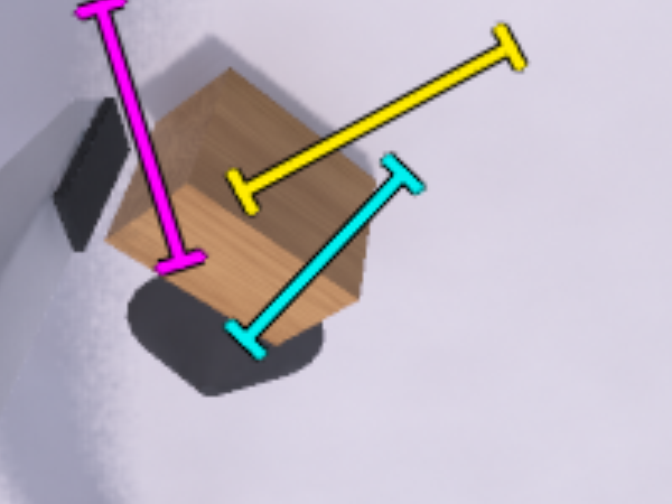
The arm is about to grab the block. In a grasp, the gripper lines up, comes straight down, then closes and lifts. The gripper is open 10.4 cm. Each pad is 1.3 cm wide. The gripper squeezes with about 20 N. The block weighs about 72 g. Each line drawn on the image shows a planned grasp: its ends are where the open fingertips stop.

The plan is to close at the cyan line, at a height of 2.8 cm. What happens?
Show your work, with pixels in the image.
Open fingertips: (245, 339) and (402, 174)
Way in: clear.
The fingers overlap it by 2.0 cm from their tips.
Width at the pads: 3.9 cm
Once gripped, the pads press on it about 10° from head-on.
Weight: about 72 g
Center of mass: (253, 207), 2.9 cm horizontally from the middle of where it's gripped
The pads can hold that.
Answer: It's held firmly, and lifts cleanly.
